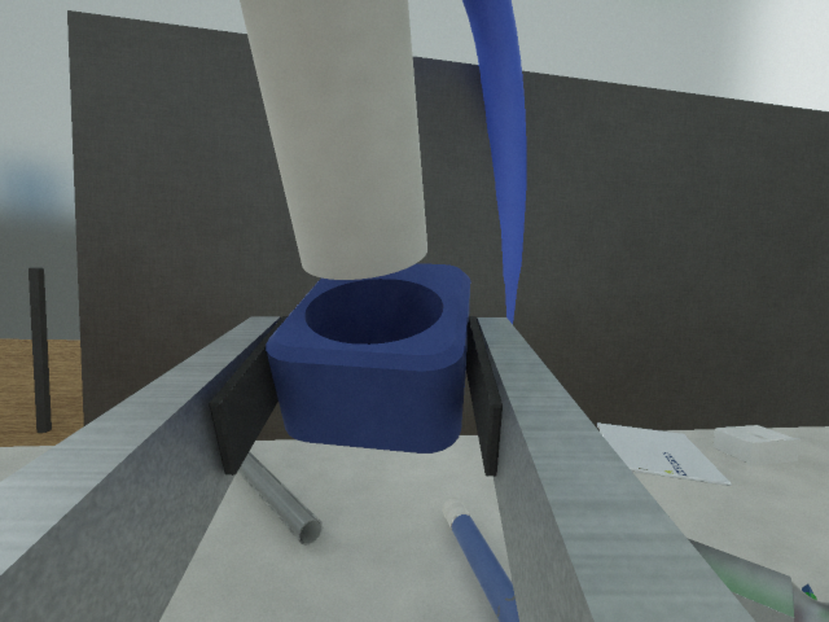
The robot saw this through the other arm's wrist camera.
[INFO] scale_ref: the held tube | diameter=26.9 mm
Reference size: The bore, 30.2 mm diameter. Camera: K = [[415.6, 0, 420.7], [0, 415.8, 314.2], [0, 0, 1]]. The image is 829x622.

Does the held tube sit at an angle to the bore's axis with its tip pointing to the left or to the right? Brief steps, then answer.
Tip at (365, 253)
30 mm back along its center line: (341, 97)
If it were straight, that would be at (351, 96)
The difference has a component of 10.4 px to the left
At about 5.6 px/mm, that's 10.4 / 5.6 = 1.9 mm
Its rear end leans asin(1.9 / 30) = 4° that way, so its tip points to the right
Answer: Right
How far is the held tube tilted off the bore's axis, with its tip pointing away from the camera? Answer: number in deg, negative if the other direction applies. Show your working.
If it were straight, the held tube would be seen about 70° from end-on
It's seen about 70° from end-on
Its rear end leans 70 - 70 = 0°
Answer: 0
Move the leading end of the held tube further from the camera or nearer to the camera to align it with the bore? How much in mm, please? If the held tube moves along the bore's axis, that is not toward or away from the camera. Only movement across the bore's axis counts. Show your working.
Tip at (365, 253), bore at (375, 306)
Gap along the axis ≈ 11.0 mm
Pushed straight in, it lands at (369, 299)
Its miss has a component of 7.9 px further from the camera
Scale that way ≈ 2.03 px/mm
Offset = 7.9 / 2.03 = 3.9 mm
Answer: 3.9 mm nearer
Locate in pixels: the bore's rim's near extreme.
(378, 343)
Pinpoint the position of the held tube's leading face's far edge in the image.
(364, 235)
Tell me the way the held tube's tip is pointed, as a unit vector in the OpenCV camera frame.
[0.08, 0.87, 0.48]
